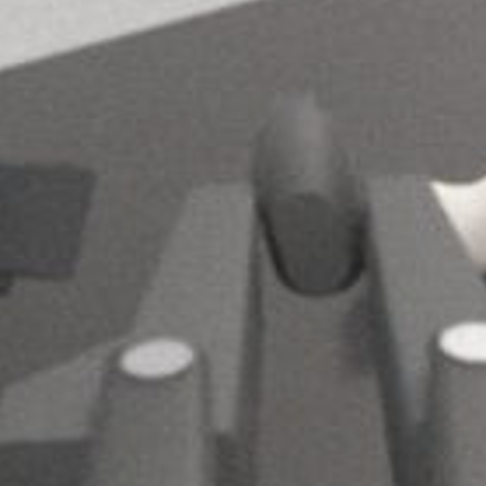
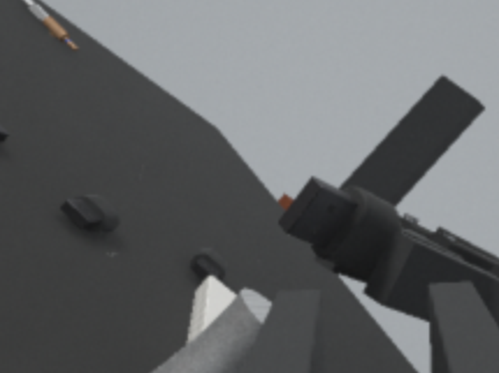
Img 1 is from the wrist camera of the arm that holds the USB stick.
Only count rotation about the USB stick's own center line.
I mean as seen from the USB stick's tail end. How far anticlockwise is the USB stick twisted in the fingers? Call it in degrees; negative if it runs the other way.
13
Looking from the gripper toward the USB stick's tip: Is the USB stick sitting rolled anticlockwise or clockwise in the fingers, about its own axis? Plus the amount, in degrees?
13° anticlockwise
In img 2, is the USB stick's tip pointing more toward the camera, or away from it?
toward
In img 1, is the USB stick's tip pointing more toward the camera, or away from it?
away
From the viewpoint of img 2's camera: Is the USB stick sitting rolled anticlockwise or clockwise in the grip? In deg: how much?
13° clockwise
